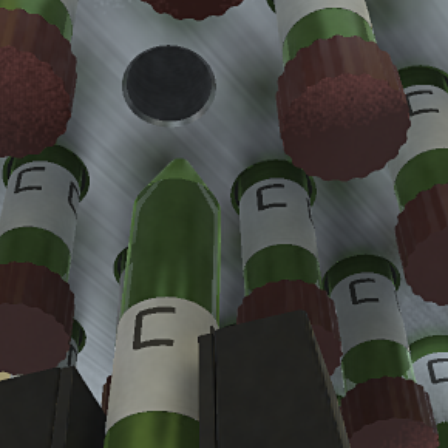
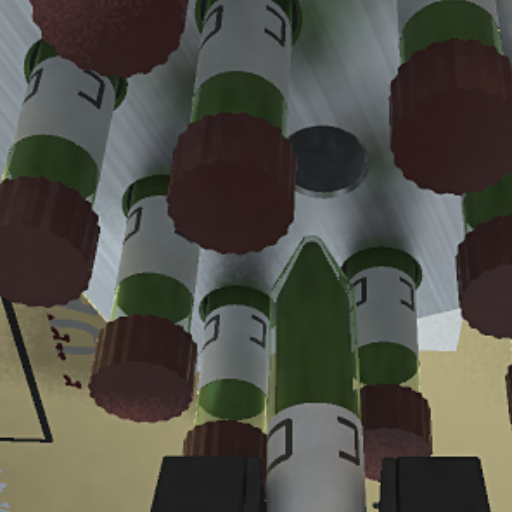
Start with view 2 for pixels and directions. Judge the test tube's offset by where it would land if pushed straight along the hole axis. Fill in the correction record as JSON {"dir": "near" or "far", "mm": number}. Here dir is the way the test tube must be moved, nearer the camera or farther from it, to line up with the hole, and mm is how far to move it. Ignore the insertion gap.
{"dir": "far", "mm": 1}

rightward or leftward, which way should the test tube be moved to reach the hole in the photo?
rightward

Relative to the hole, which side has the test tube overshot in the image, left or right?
Left

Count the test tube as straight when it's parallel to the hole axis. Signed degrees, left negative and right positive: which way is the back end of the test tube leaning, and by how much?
+2°

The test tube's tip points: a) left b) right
a
